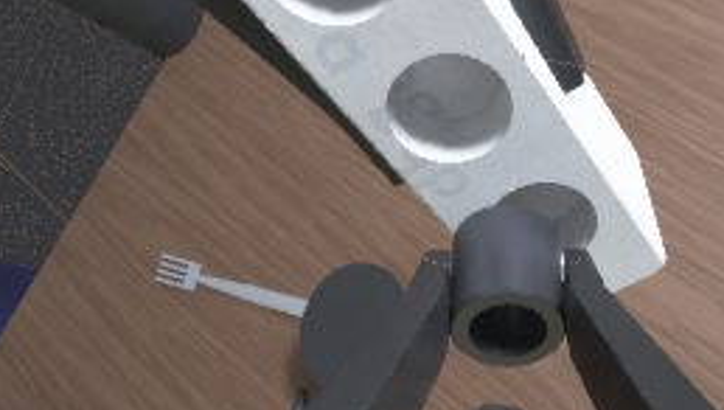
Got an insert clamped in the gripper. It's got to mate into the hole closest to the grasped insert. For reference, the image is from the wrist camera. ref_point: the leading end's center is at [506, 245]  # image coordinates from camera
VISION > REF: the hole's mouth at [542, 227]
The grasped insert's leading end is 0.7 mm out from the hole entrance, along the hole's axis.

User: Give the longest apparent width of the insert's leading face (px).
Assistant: 107 px
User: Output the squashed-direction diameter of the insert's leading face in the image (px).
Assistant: 79 px
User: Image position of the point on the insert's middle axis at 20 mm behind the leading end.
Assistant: [507, 313]
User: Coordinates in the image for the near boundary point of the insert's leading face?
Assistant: [500, 204]
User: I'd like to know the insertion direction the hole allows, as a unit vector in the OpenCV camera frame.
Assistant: [-0.07, -0.68, 0.73]
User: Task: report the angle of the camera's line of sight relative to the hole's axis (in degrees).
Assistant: 41°
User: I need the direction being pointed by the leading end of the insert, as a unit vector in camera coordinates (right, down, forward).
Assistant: [-0.03, -0.69, 0.72]
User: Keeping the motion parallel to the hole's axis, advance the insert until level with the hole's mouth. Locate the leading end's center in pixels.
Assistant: [506, 243]
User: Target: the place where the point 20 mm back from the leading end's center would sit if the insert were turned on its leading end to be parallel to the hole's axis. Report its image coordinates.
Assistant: [512, 312]
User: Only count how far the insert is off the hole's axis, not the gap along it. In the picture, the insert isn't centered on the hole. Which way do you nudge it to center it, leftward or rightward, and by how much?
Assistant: Rightward, 8 mm
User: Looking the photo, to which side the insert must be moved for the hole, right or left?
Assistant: Right
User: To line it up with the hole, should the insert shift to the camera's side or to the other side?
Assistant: the camera's side
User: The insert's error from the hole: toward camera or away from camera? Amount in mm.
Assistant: Away from camera, 4 mm.
